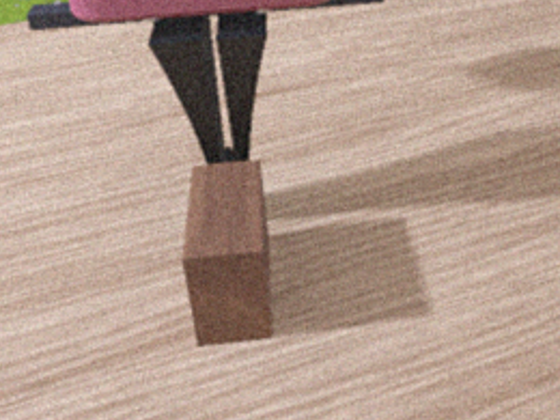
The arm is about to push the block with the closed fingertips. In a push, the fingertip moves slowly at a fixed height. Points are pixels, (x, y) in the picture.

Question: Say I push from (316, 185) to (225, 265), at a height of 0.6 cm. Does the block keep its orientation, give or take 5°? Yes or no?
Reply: No
